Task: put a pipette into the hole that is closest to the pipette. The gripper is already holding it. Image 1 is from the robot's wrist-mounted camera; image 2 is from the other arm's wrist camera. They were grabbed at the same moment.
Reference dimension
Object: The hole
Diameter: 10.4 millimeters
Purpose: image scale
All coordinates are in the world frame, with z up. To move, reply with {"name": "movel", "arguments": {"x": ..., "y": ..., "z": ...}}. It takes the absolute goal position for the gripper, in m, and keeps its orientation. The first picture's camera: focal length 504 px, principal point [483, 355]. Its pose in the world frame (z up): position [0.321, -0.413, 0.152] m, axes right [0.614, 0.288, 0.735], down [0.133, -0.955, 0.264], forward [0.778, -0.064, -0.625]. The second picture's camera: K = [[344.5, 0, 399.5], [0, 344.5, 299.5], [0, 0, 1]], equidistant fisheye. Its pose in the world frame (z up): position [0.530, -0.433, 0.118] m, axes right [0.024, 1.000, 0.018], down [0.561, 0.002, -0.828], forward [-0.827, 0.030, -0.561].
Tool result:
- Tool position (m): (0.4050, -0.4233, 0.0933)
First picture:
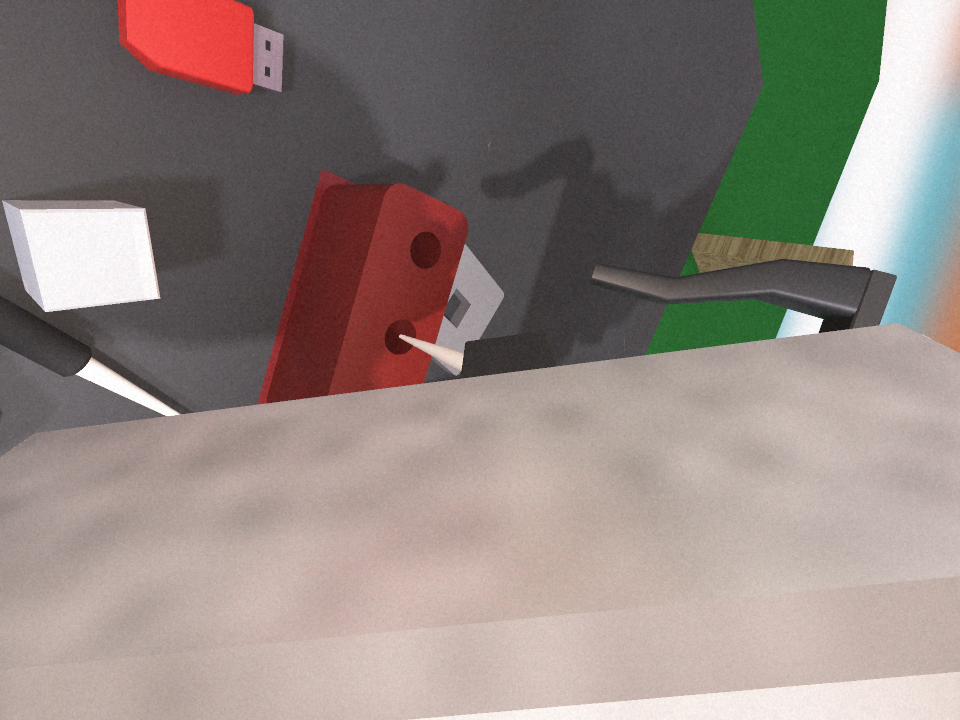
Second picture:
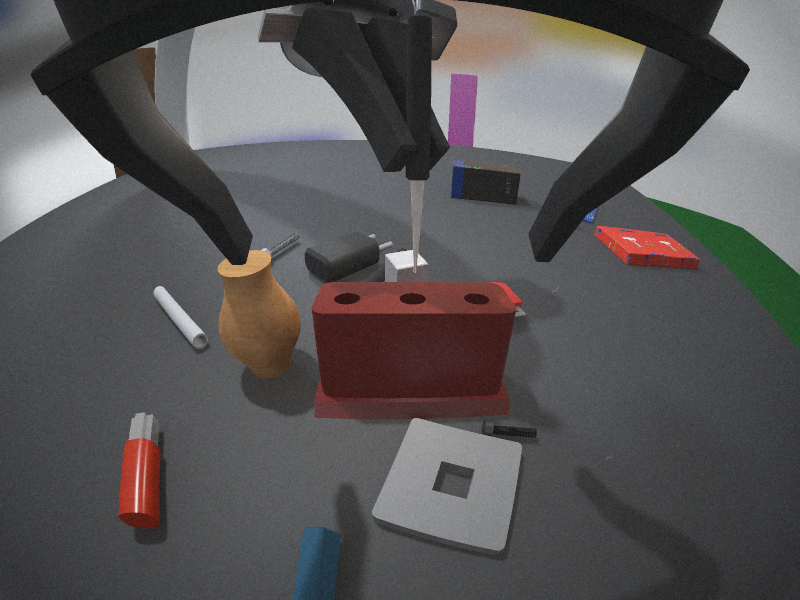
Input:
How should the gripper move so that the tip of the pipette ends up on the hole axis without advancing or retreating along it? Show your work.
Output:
Now at (0.4050, -0.4233, 0.0933)
Move by (0.0057, -0.0010, 0.0009)
x: 0.4050 + 0.0057 = 0.4107
y: -0.4233 - 0.0010 = -0.4243
z: 0.0933 + 0.0009 = 0.0942
Final answer: {"name": "movel", "arguments": {"x": 0.4107, "y": -0.4243, "z": 0.0942}}
